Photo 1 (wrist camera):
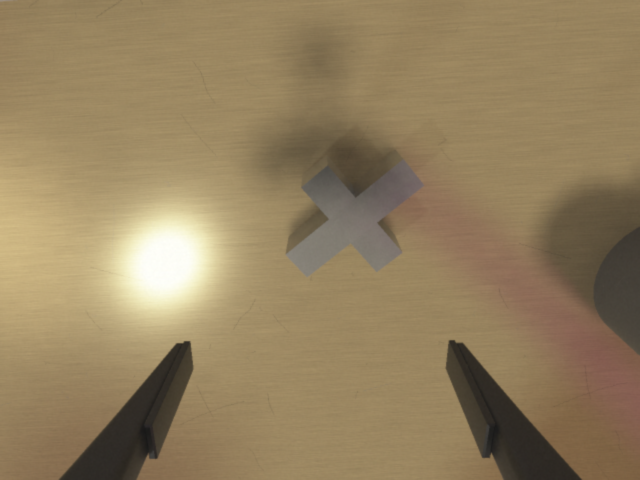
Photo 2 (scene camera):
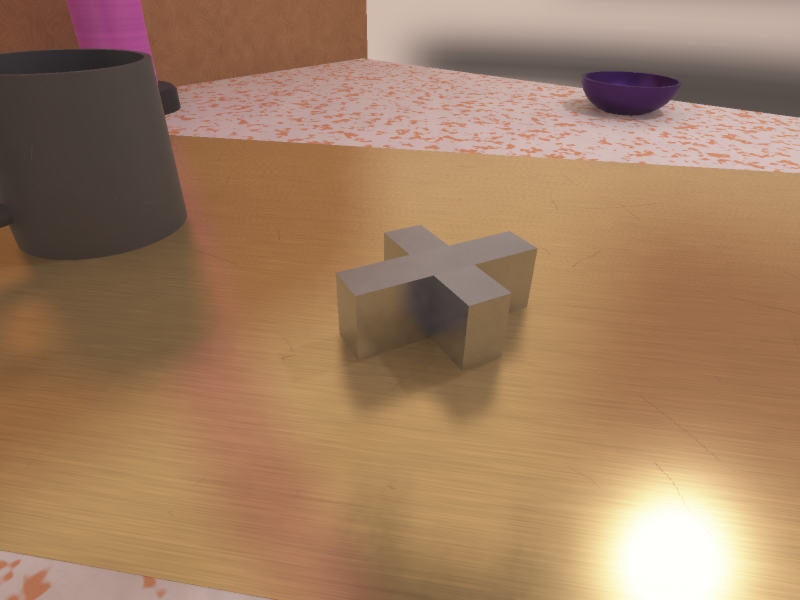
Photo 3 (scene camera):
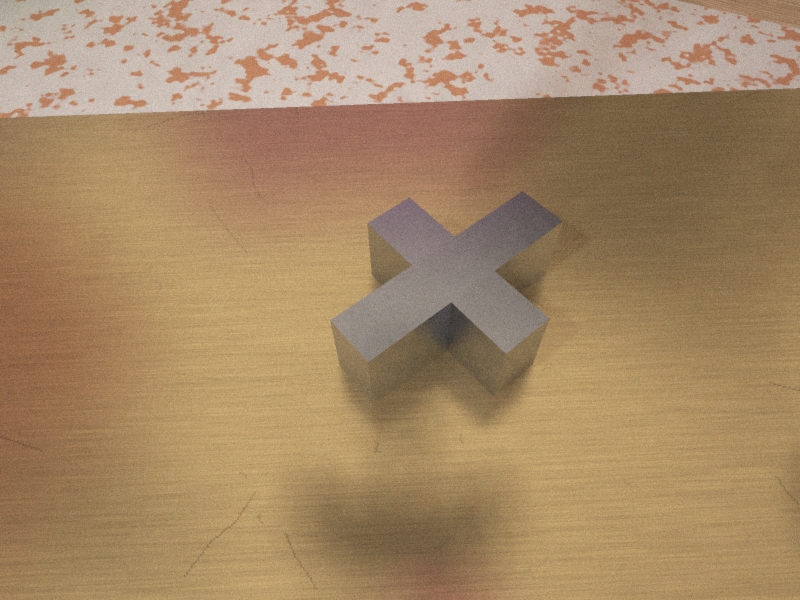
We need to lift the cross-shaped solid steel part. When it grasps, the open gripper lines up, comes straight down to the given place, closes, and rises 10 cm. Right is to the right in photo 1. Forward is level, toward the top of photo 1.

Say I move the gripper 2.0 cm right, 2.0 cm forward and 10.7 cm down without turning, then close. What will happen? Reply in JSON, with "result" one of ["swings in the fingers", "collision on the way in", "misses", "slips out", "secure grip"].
{"result": "secure grip"}
